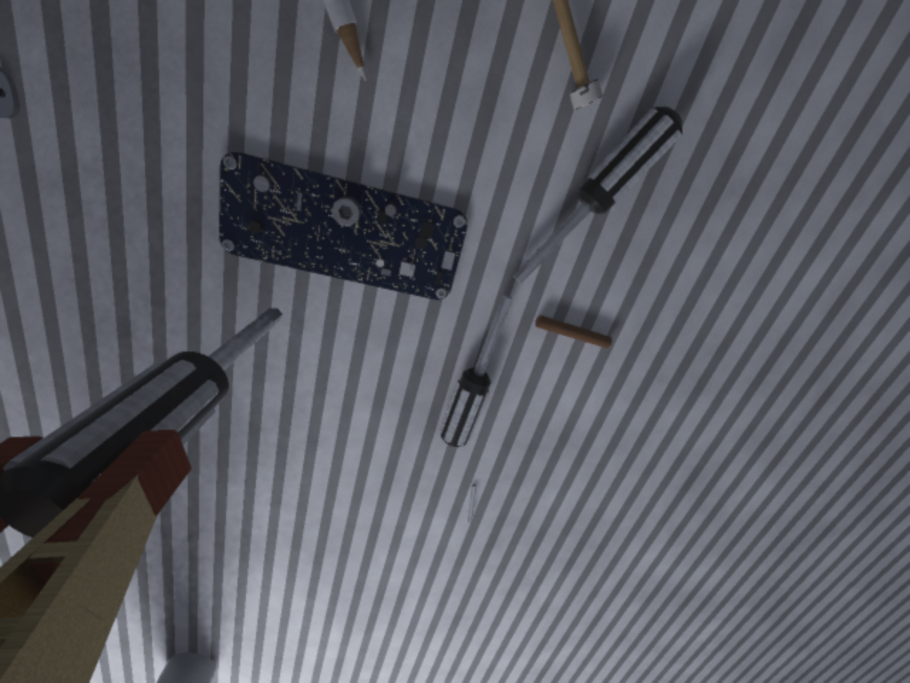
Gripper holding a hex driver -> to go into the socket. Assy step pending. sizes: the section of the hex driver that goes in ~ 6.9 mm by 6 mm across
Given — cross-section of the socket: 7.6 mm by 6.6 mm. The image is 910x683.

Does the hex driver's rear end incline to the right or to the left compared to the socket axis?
left
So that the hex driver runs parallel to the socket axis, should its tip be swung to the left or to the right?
left
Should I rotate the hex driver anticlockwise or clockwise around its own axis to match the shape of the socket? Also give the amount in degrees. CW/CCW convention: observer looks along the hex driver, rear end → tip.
15 degrees clockwise
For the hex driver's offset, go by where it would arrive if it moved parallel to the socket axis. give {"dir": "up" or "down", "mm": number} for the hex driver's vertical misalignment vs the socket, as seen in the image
{"dir": "down", "mm": 36.4}
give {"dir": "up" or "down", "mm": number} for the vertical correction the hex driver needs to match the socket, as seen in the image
{"dir": "up", "mm": 36.4}
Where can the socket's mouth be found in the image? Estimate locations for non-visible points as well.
(345, 212)
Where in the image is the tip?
(275, 313)
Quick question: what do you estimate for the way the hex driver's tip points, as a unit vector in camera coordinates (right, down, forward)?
[0.03, -0.42, 0.91]
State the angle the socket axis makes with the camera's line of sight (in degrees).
14
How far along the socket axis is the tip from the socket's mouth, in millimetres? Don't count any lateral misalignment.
Hard to tell from nearly end-on: roughly 39 to 63 mm. A look from the side would help.
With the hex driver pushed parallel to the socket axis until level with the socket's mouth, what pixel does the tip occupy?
(305, 281)
